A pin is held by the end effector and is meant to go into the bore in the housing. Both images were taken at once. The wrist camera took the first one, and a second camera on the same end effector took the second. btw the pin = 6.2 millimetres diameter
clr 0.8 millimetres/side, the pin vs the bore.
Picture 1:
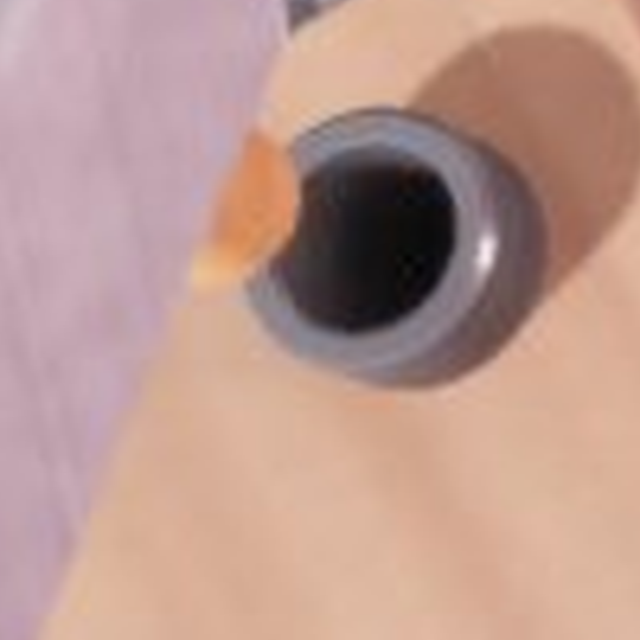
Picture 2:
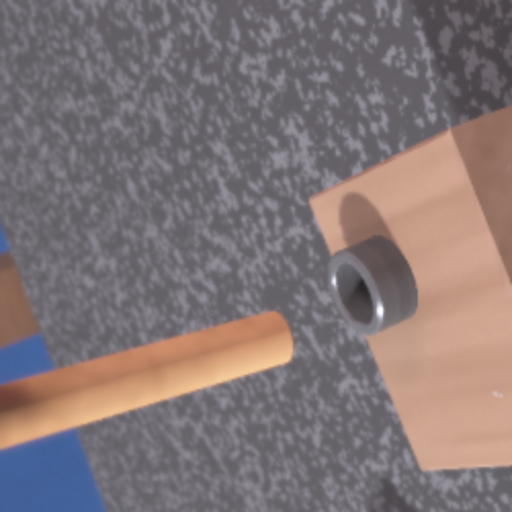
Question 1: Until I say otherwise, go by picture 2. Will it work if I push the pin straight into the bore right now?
Not yet. Swing the pin's rear end 6.8° down in the image and 4.4° farther from the camera, pivoting on its tip. Shift the pin 1.0 mm up in the image. Then push it straight in.
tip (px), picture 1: (217,204)
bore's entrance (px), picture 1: (363,236)
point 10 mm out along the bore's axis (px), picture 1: (252,189)
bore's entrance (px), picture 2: (352,294)
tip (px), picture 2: (278,337)
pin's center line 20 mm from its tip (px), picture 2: (117,383)
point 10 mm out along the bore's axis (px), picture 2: (282,325)
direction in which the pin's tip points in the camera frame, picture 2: [0.76, -0.27, 0.59]
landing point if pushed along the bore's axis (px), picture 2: (357,302)
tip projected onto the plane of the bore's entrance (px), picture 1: (345,256)
